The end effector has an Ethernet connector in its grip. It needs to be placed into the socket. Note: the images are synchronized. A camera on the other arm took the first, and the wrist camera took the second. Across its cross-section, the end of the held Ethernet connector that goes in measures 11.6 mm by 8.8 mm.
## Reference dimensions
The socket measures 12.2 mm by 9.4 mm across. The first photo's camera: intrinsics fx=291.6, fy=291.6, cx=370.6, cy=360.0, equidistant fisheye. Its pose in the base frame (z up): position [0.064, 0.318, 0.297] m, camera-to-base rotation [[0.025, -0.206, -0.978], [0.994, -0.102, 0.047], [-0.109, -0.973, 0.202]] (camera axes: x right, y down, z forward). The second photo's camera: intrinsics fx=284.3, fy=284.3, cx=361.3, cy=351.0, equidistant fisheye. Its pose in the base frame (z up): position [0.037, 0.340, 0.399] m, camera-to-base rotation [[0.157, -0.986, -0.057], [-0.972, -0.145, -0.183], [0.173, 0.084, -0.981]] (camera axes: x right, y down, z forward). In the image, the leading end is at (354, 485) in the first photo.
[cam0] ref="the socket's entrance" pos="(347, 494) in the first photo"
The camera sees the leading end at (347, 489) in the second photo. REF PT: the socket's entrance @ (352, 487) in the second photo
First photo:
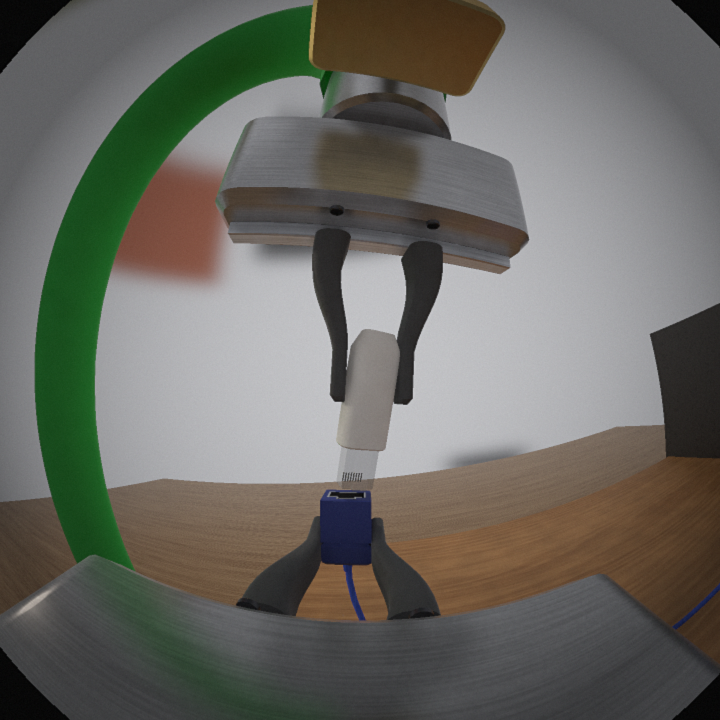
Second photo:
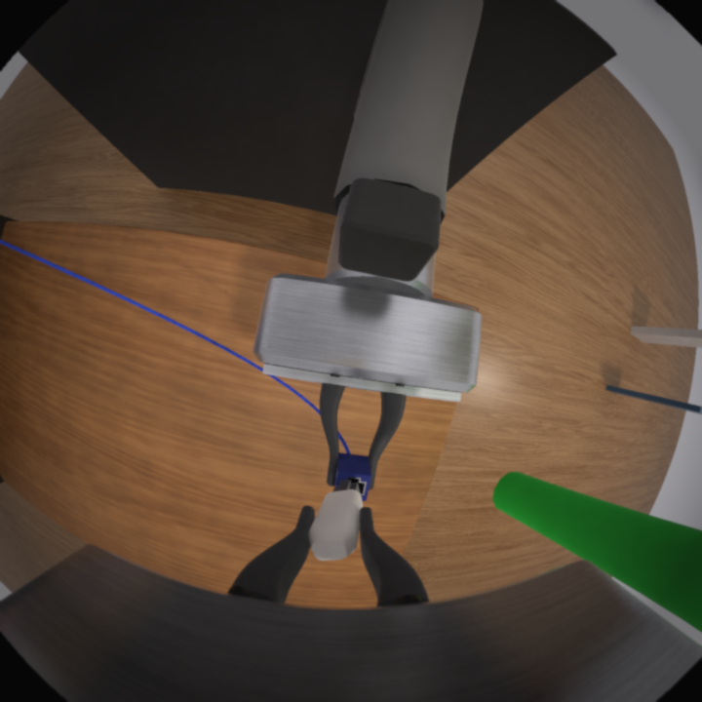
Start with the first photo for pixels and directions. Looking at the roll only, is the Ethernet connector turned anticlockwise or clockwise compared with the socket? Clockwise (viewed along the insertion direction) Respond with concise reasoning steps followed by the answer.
Across its leading end, its midline runs from (338, 485) to (369, 486)
Matched to the socket, that would run from (338, 483) to (370, 488)
So it's rolled about 21° anticlockwise
Final answer: Anticlockwise
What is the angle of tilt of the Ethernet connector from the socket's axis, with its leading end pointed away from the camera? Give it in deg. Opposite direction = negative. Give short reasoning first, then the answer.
If it were straight, the Ethernet connector would be seen about 78° from end-on
It's seen about 70° from end-on
Its tail end leans 78 - 70 = 8° nearer to the camera, so its leading end points further from the camera
Final answer: +8
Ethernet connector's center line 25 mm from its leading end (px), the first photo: (364, 418)
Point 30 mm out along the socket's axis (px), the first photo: (347, 413)
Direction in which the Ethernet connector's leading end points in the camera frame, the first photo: [-0.15, 0.98, -0.09]
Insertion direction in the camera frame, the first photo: [0.00, 0.98, -0.22]
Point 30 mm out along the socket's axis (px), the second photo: (354, 522)
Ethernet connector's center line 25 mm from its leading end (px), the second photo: (341, 511)
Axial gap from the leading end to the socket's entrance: 3.5 mm
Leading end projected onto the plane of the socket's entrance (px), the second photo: (347, 486)
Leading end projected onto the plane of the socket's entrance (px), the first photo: (354, 495)
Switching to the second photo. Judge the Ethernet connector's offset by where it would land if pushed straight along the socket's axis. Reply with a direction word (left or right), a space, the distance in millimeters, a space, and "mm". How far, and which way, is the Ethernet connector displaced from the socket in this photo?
left 2.4 mm
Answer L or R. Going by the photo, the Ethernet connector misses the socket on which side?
L
